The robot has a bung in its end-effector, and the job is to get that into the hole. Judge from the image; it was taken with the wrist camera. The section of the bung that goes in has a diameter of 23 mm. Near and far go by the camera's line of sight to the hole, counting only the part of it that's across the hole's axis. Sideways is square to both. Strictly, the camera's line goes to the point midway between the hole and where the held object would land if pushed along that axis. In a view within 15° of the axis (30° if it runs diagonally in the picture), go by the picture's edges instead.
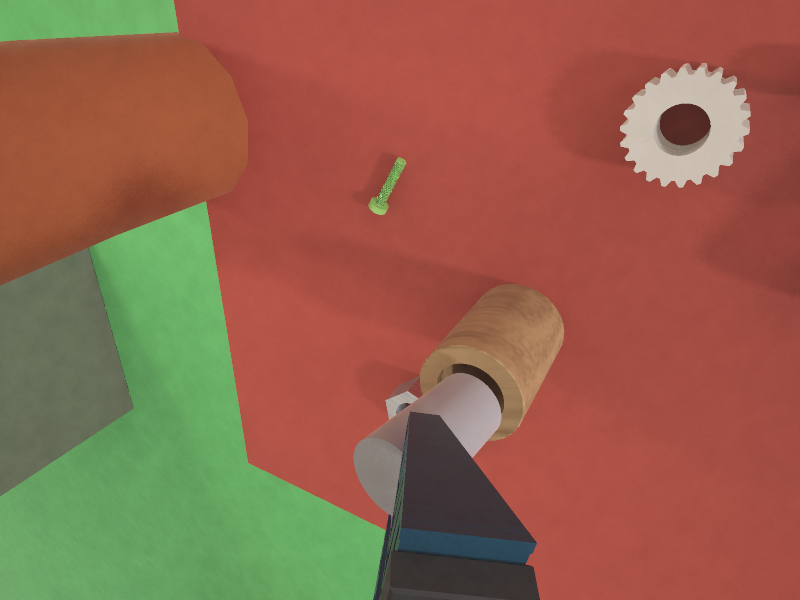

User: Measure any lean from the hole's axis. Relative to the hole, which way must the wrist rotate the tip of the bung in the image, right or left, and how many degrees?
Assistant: Left, 9 degrees
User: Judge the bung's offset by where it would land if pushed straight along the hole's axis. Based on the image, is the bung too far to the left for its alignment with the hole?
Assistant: No
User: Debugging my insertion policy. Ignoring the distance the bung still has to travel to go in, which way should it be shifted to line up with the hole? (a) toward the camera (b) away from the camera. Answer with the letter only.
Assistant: b
